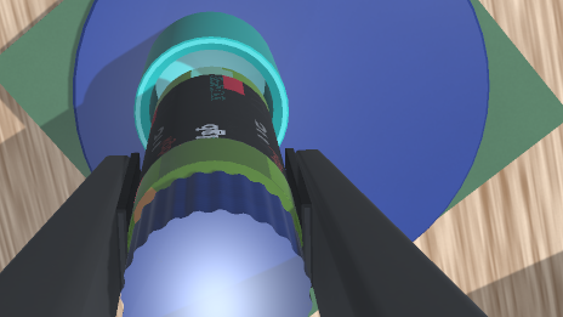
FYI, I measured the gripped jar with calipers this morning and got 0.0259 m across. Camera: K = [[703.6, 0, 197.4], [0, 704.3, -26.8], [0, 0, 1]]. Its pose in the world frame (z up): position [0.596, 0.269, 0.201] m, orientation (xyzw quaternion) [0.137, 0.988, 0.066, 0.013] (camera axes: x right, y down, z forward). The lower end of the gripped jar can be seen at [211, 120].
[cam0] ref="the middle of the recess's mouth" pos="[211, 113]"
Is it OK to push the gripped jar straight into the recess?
Yes. It's lined up and straight, so guide it straight in.
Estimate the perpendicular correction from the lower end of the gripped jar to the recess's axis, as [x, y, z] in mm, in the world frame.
[-0.2, -0.8, 0.0]
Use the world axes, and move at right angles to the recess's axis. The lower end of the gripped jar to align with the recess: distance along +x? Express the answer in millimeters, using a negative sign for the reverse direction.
0
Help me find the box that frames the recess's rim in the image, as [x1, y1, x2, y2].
[148, 51, 274, 172]
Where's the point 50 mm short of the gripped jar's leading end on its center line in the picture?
[214, 231]
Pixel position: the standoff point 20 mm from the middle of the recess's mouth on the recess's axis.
[212, 146]
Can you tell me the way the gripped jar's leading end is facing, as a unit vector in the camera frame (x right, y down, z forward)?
[0.01, -0.13, 0.99]
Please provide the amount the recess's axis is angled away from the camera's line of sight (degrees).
19°
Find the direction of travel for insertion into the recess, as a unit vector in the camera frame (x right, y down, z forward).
[0.01, -0.13, 0.99]
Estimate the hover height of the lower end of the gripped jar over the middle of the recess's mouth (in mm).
3 mm
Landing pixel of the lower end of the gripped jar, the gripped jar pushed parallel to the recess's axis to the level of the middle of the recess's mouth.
[211, 116]
